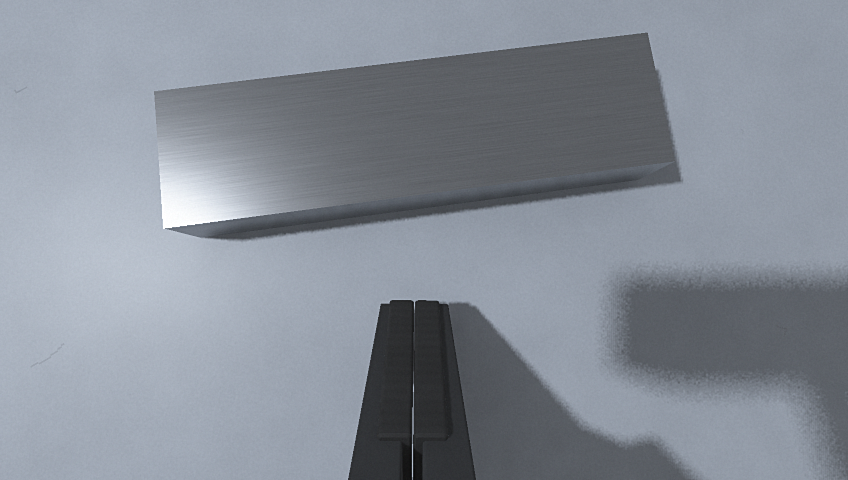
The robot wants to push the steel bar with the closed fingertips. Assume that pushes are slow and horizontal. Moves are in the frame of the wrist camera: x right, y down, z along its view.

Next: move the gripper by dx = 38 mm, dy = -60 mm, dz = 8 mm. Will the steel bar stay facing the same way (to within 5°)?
No.

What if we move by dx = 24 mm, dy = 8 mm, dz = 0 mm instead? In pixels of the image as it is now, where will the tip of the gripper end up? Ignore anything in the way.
(504, 360)
